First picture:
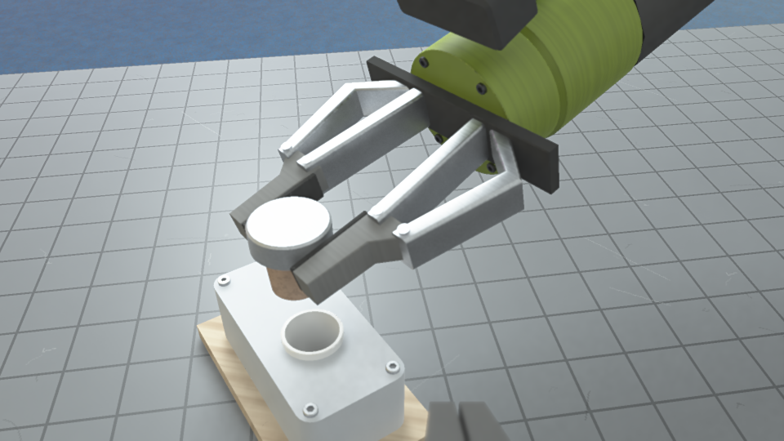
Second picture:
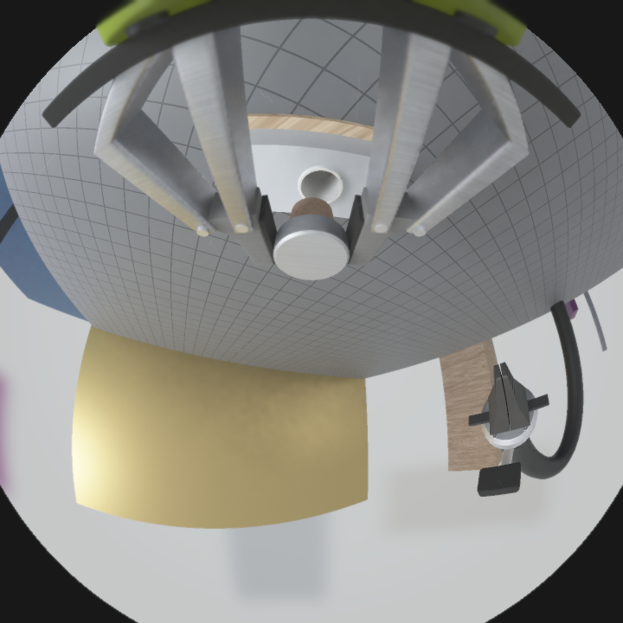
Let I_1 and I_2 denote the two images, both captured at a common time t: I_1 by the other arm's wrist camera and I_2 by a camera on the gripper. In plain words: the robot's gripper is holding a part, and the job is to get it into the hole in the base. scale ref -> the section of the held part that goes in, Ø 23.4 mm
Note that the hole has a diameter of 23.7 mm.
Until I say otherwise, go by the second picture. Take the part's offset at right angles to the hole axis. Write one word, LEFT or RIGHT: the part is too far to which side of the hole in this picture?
LEFT
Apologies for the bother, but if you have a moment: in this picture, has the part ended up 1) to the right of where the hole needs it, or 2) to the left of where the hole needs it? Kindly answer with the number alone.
2
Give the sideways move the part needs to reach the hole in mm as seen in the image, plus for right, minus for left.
+5.3 mm
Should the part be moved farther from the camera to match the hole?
No
